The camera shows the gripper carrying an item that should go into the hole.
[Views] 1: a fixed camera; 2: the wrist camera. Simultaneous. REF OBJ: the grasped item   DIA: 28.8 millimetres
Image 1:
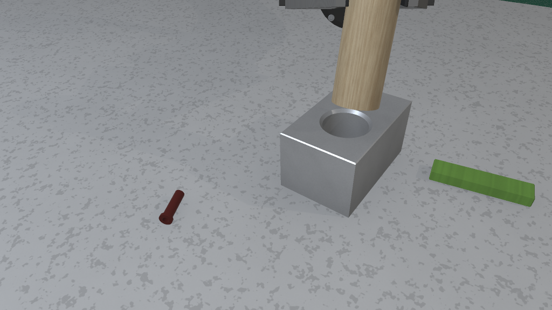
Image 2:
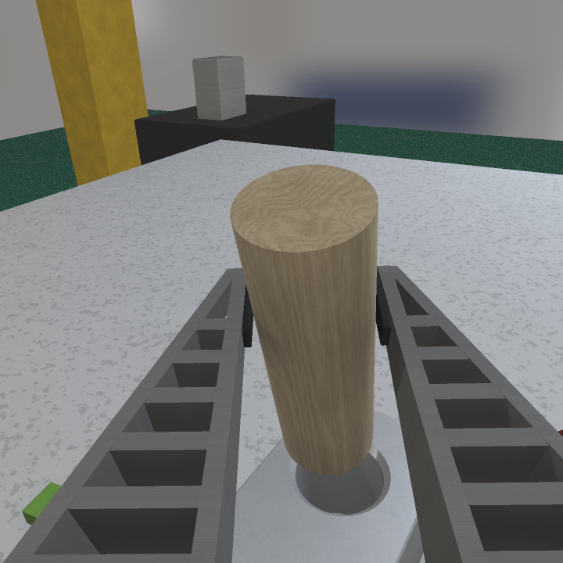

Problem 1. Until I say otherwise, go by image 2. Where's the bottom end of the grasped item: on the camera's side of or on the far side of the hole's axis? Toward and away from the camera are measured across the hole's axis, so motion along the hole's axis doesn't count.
far side
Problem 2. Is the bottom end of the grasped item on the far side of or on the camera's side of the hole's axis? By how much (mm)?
far side, 2 mm
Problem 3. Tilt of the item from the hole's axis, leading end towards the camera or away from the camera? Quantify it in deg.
away, 16.3°
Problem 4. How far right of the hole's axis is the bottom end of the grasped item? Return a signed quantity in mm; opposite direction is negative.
-4
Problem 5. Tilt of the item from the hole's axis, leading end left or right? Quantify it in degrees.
right, 3.7°
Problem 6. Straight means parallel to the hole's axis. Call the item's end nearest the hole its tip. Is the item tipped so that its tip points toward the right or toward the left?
Its tip points toward the right.
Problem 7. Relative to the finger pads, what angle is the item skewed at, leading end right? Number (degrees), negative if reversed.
5.6
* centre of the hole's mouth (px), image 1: (345, 122)
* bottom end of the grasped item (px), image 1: (355, 103)
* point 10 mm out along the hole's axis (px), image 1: (347, 109)
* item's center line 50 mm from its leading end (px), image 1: (370, 16)
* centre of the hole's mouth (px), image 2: (339, 470)
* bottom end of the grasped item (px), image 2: (327, 430)
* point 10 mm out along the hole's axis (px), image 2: (340, 449)
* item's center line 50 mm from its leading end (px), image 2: (316, 330)
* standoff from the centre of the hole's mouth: 16 mm
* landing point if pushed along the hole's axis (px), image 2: (326, 465)
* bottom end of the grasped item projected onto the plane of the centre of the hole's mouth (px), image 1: (352, 124)
